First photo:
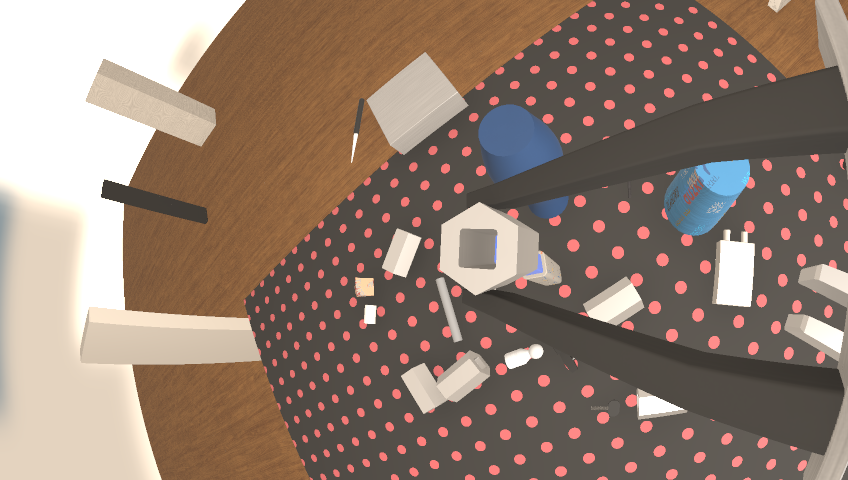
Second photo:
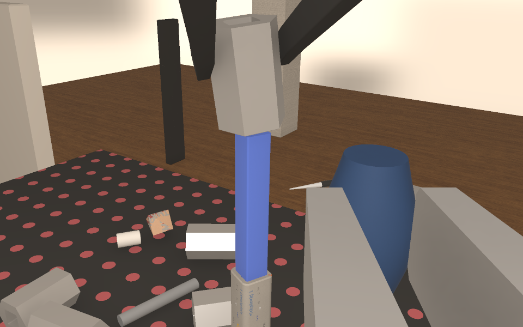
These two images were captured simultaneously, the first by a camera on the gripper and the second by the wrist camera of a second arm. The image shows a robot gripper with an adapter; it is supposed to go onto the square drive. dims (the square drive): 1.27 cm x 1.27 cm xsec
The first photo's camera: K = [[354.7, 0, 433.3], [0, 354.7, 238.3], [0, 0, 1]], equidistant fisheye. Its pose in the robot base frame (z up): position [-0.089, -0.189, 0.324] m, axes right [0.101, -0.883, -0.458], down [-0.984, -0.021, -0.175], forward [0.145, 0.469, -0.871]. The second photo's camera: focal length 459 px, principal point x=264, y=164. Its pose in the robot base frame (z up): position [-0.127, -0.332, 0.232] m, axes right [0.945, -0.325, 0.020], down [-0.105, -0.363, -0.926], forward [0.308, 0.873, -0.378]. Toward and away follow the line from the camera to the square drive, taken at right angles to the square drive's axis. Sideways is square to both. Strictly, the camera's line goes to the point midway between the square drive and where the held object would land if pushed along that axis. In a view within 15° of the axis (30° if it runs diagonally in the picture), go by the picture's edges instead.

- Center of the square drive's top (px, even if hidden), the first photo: x=500, y=247
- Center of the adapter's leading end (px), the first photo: x=508, y=250
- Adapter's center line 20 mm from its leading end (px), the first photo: x=497, y=249
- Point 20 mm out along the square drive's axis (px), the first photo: x=486, y=239
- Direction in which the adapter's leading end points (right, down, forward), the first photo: [0.43, 0.04, 0.90]
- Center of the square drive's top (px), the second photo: x=252, y=131
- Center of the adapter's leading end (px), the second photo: x=252, y=122
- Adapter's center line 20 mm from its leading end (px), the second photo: x=247, y=79
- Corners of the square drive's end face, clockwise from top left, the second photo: x=234, y=129, x=257, y=125, x=271, y=133, x=247, y=137
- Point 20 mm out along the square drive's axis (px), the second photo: x=253, y=88
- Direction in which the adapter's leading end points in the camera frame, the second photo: [0.10, 0.89, 0.45]
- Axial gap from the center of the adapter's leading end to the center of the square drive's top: 6 mm
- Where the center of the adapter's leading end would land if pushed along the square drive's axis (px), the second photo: x=252, y=135
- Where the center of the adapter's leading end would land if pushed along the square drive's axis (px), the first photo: x=512, y=252
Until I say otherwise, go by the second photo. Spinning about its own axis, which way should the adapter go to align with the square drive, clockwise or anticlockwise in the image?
It should go anticlockwise.
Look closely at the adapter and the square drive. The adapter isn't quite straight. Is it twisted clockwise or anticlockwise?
clockwise
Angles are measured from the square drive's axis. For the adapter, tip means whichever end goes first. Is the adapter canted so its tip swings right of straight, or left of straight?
Right
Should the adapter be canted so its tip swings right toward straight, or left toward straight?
Left
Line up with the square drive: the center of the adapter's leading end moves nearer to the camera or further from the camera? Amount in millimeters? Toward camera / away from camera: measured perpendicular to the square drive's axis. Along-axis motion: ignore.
Further, 6 mm
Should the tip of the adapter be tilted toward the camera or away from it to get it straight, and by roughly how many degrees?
Toward the camera, 4°
